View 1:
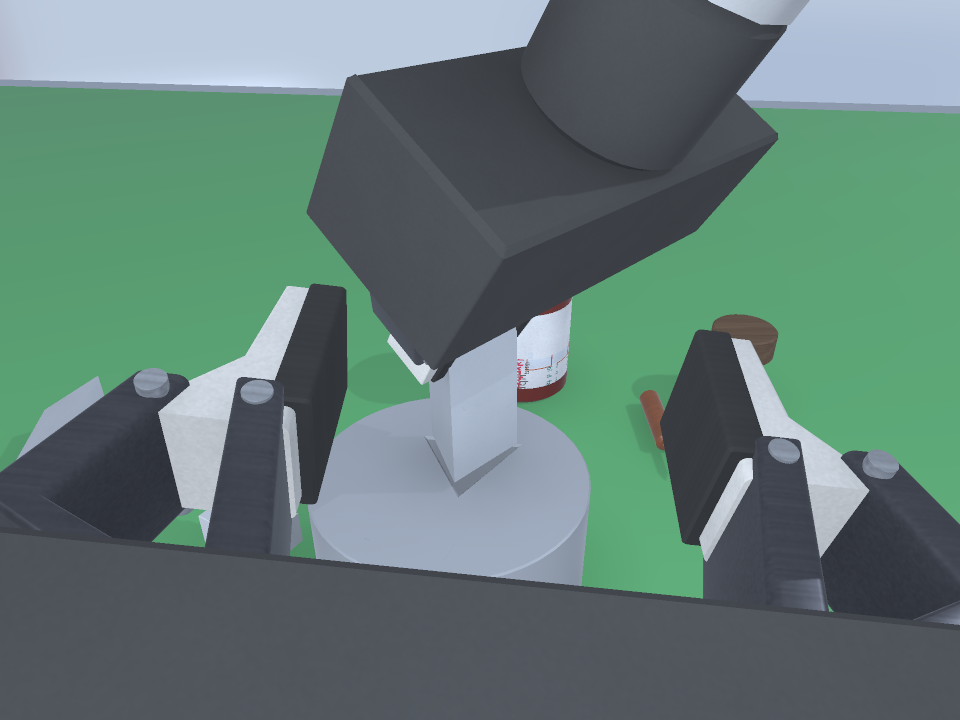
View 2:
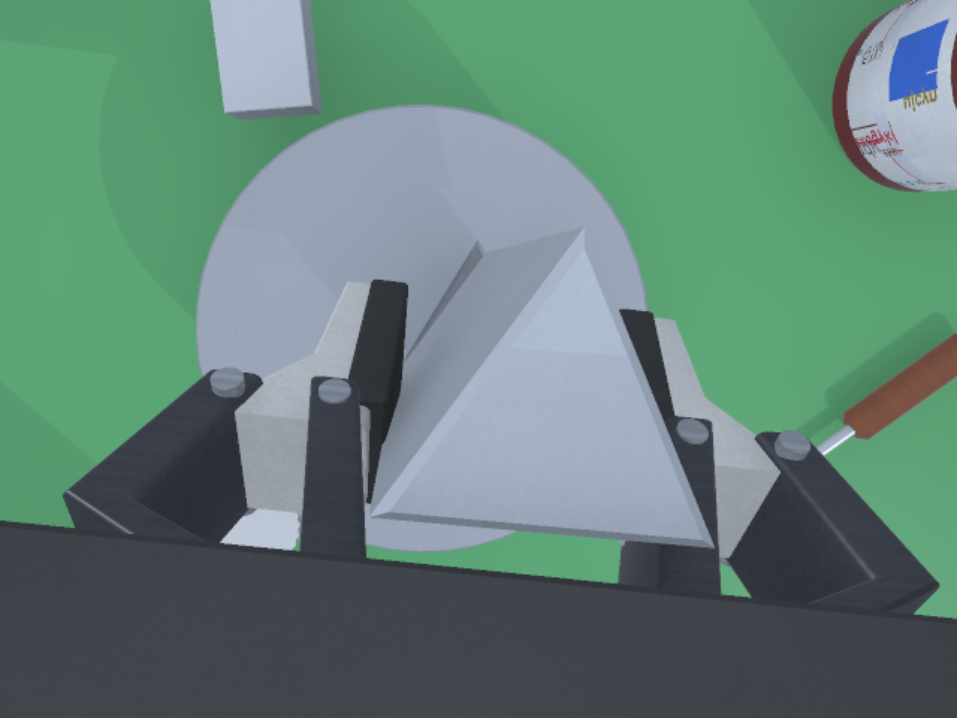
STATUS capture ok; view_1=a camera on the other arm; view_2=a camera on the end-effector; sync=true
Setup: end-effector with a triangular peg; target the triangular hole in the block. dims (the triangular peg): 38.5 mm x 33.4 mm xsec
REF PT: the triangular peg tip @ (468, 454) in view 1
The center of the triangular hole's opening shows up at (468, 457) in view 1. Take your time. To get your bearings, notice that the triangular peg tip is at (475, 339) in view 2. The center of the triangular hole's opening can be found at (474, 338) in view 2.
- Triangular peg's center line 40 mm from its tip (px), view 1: (464, 372)
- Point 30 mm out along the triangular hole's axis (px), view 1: (467, 400)
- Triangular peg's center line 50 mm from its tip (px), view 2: (495, 363)
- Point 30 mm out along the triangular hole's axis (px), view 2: (478, 360)
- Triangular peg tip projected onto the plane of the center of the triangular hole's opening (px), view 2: (474, 338)
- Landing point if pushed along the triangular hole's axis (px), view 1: (468, 457)
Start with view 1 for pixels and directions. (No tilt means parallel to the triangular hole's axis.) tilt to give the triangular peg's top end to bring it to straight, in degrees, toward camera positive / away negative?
+5°
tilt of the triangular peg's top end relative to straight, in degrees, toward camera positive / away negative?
-5°
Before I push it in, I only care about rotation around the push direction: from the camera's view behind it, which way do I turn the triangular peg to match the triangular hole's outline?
Counterclockwise
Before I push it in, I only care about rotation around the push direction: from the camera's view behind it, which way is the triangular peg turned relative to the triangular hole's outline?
Clockwise
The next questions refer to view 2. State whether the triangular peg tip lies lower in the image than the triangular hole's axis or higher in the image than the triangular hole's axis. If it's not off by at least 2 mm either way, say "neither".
neither
